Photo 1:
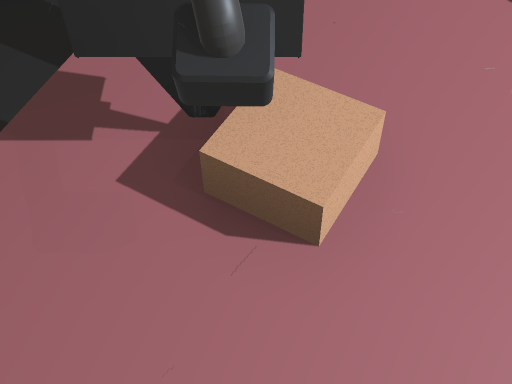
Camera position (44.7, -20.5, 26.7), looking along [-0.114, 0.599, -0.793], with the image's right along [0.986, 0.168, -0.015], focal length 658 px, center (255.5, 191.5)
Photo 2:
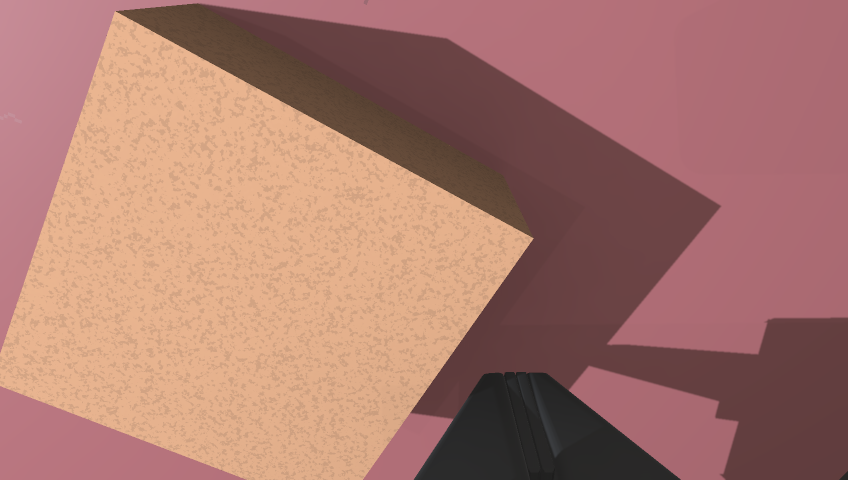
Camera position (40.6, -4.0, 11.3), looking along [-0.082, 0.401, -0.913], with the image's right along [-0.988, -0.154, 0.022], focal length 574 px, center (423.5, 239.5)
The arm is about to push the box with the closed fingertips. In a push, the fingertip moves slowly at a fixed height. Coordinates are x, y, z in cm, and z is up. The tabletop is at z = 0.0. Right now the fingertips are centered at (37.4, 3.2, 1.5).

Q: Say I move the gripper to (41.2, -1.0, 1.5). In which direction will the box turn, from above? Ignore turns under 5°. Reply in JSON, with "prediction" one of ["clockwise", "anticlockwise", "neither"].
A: {"prediction": "anticlockwise"}

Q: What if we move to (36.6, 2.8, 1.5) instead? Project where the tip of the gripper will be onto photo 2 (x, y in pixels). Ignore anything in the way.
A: (553, 367)

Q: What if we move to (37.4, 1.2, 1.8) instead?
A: (537, 307)
